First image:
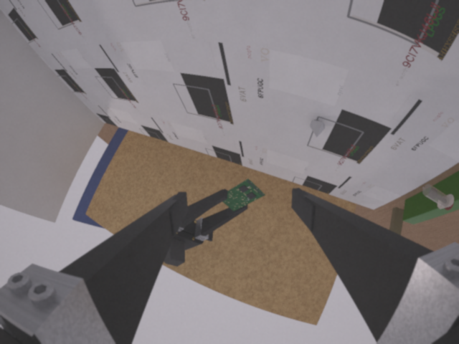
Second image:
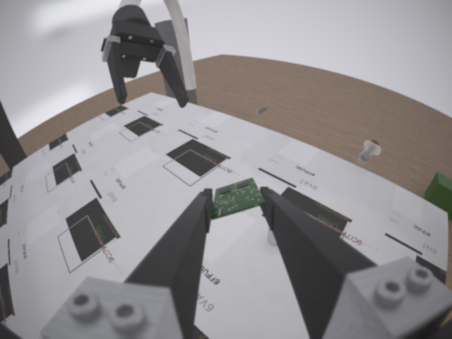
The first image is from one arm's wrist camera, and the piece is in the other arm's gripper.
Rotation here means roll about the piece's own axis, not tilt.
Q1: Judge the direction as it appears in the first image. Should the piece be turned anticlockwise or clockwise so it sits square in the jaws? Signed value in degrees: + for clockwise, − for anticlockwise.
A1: -16
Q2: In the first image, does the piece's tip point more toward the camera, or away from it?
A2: Toward
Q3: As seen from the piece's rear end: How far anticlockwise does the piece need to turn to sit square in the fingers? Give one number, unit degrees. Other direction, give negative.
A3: -16
